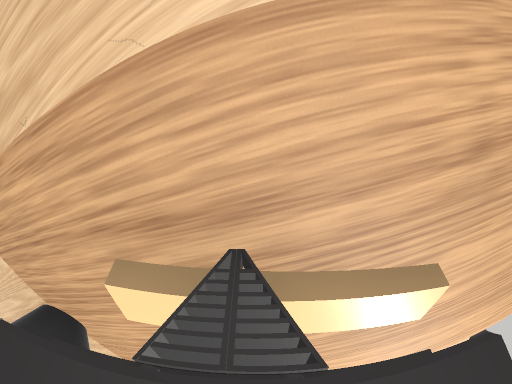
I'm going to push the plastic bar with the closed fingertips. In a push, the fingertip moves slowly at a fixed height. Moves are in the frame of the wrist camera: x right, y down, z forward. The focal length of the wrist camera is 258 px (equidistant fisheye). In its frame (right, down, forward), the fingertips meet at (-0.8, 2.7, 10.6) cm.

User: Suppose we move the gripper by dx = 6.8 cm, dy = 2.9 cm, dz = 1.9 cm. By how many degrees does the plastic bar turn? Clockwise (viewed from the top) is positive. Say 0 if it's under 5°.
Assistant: 9
